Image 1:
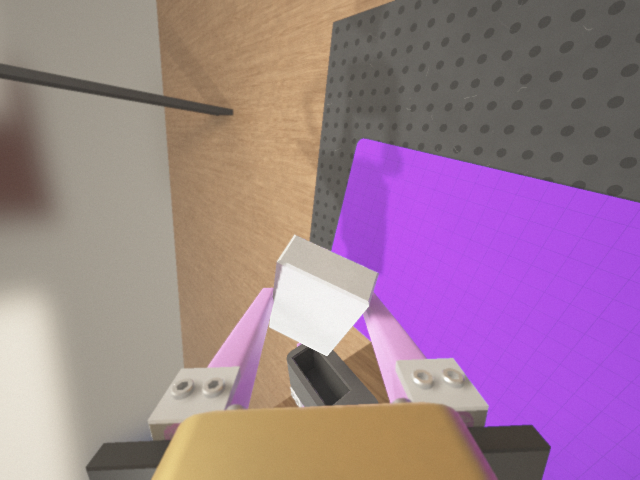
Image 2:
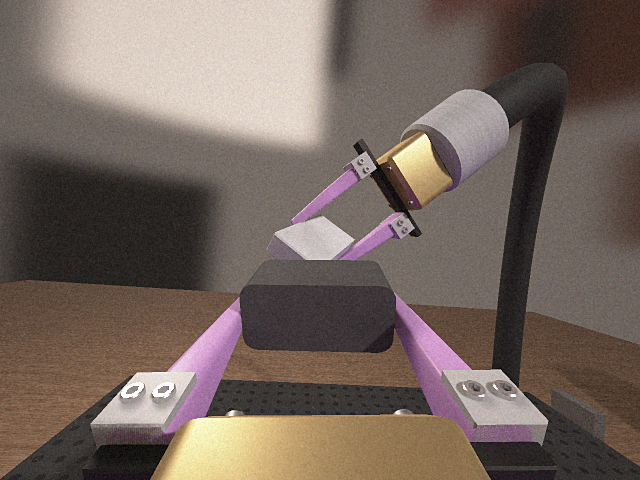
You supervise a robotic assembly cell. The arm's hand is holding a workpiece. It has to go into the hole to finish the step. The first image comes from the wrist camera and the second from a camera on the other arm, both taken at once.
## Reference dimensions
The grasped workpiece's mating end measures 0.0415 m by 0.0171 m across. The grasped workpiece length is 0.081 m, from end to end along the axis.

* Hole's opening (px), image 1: (320, 372)
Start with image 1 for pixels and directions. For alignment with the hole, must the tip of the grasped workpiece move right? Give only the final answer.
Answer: Yes
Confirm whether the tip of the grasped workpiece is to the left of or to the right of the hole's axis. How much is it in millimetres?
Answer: Left, 10 mm
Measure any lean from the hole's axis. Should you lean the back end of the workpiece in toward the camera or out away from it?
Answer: away
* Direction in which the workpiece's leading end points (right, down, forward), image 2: [-0.42, 0.25, -0.87]
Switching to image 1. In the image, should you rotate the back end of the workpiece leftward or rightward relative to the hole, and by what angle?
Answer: Leftward, 10°
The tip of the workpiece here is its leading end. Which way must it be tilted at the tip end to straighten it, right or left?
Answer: right
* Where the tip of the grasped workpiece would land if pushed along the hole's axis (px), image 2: (282, 278)
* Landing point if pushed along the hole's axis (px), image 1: (305, 360)
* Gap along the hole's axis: 34 mm
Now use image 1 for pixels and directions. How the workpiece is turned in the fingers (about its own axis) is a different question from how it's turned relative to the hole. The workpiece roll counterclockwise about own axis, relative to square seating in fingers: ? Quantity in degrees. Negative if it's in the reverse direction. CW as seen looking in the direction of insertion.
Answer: -25
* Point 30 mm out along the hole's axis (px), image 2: (310, 265)
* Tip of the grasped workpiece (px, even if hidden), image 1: (303, 330)
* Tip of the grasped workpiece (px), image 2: (291, 259)
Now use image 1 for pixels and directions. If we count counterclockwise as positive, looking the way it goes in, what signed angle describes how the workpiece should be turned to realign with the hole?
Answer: -32°
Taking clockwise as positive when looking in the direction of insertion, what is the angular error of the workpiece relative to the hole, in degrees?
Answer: -32°
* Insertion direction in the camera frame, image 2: [-0.05, 0.25, -0.97]
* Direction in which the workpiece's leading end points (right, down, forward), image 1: [-0.19, 0.60, 0.78]
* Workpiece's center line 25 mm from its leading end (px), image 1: (308, 316)
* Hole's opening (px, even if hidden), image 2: (307, 283)
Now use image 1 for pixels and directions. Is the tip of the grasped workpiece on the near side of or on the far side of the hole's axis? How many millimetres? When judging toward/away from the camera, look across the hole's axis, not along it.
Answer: Far side, 10 mm
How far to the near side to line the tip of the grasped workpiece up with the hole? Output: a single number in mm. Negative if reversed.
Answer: 10
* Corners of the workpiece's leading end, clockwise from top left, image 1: (282, 307), (333, 333), (325, 354), (271, 326)
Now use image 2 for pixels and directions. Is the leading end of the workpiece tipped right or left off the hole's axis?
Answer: Left
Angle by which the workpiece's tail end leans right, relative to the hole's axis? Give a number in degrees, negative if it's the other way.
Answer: 21
